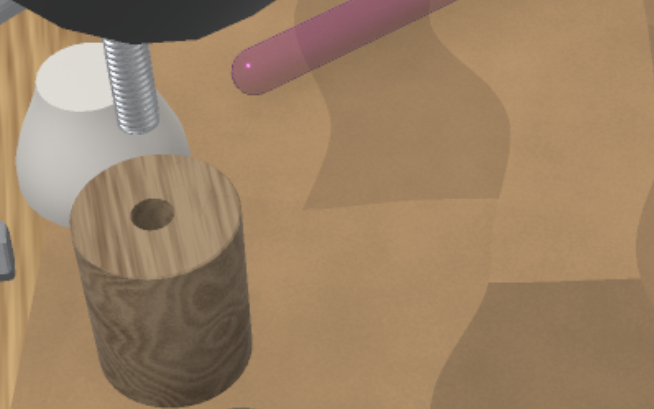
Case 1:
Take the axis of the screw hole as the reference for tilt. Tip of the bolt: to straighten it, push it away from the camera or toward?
Away
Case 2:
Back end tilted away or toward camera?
away
